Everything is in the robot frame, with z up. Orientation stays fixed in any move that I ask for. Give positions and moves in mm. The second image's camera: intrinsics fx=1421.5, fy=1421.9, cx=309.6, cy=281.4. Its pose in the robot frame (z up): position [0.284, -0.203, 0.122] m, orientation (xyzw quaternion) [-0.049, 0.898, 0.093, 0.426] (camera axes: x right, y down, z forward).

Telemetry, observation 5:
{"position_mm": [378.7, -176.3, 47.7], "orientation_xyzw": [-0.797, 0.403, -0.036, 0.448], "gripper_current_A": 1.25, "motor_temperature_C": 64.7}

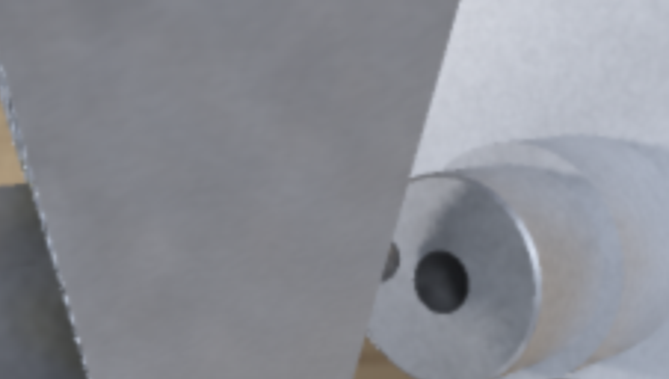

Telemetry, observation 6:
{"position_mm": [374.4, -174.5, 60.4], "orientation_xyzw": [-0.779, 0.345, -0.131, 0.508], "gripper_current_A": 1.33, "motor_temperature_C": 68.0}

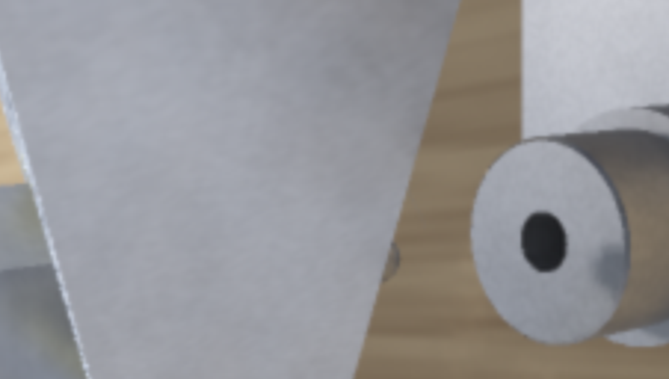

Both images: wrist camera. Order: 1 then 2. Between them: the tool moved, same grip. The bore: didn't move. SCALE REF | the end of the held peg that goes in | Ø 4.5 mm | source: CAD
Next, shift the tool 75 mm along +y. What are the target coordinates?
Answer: [374.4, -99.5, 60.4]
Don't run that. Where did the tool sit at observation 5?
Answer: [378.7, -176.3, 47.7]
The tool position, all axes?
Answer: [374.4, -174.5, 60.4]
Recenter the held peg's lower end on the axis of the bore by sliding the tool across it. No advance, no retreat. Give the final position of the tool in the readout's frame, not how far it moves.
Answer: [370.3, -174.7, 60.4]
